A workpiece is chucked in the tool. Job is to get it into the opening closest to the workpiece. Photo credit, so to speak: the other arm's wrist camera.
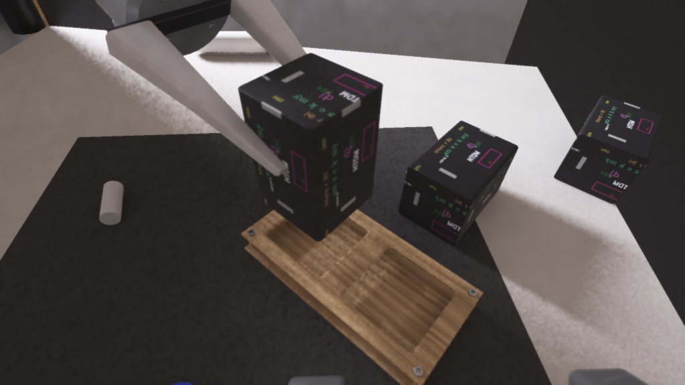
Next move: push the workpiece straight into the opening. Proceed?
Yes. It's lined up and straight, so push it straight in.
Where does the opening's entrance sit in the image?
[317, 232]
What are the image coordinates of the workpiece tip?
[317, 197]
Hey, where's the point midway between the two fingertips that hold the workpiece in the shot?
[320, 146]
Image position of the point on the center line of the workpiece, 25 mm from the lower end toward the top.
[315, 170]
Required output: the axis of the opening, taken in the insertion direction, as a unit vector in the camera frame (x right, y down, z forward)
[-0.04, 0.71, 0.71]
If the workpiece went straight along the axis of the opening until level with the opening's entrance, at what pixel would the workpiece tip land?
[317, 232]
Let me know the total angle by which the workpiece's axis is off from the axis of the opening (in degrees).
2°
